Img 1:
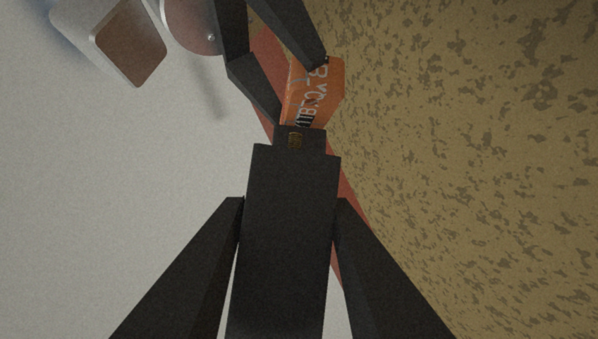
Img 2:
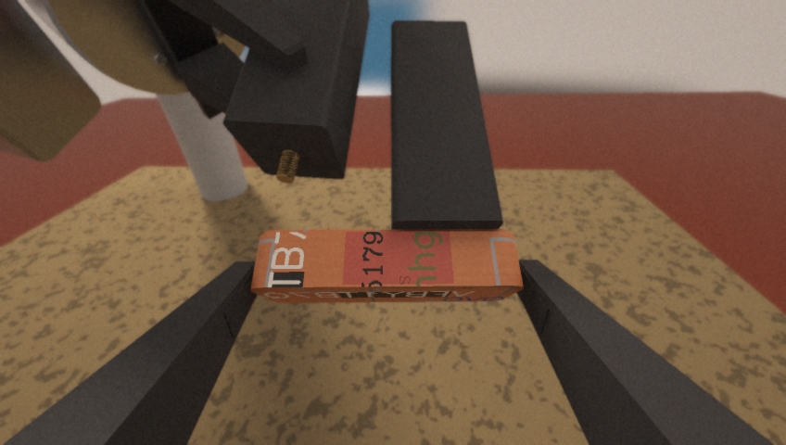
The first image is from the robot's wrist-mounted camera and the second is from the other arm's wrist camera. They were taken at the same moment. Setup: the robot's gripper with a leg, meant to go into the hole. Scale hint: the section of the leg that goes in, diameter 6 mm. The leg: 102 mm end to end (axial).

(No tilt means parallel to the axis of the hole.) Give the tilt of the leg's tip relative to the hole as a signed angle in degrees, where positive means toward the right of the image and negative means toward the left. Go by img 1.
+4°

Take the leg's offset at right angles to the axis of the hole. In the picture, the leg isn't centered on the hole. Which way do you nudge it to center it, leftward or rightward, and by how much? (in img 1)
Rightward, 6.6 mm

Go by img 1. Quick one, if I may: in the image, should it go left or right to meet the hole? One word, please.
right

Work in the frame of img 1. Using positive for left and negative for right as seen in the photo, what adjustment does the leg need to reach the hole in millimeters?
-6.6 mm

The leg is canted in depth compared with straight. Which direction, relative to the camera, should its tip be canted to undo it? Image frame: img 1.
Away from the camera

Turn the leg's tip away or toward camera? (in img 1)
away

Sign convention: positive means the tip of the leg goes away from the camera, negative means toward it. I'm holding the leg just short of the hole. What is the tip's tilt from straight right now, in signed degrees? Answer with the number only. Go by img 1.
-5

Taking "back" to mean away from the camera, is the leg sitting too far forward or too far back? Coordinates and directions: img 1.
too far forward

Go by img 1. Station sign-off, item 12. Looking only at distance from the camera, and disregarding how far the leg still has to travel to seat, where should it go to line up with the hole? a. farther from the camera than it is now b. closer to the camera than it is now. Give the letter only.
a
